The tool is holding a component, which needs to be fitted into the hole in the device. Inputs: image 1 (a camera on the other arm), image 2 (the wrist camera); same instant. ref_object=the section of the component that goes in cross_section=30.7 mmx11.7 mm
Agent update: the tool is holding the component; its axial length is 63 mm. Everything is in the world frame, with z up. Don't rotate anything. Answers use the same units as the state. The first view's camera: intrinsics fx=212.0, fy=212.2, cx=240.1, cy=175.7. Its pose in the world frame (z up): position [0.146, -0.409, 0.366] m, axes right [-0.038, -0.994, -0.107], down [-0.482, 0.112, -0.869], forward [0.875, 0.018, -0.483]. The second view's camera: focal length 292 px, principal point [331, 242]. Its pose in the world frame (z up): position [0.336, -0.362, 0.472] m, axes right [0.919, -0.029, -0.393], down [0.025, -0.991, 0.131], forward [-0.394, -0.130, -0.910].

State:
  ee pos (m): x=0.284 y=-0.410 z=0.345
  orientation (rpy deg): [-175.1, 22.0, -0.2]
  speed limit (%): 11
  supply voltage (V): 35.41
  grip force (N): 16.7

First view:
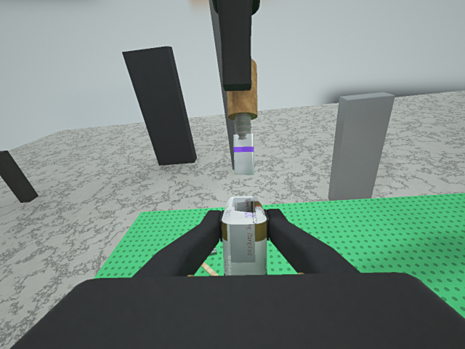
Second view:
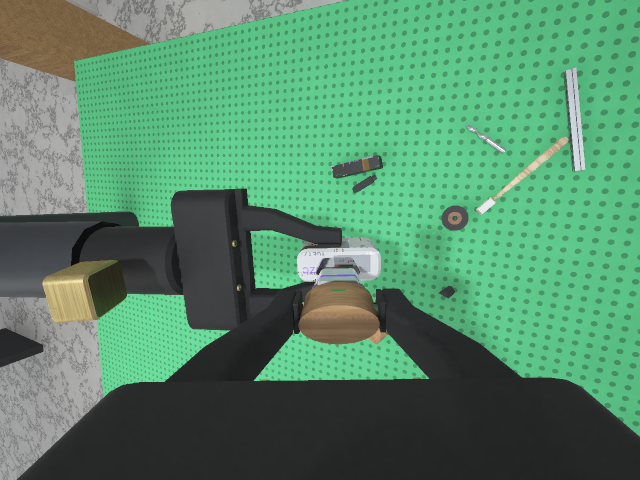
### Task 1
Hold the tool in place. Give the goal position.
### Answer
x=0.284 y=-0.410 z=0.345
